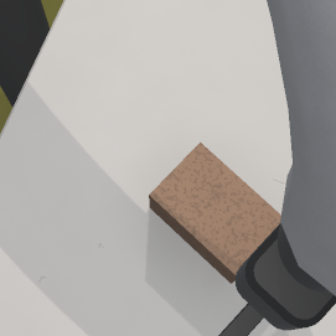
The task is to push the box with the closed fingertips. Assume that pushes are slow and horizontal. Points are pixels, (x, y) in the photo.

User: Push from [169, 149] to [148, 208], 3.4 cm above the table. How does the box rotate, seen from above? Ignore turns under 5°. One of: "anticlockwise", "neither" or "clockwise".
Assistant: anticlockwise
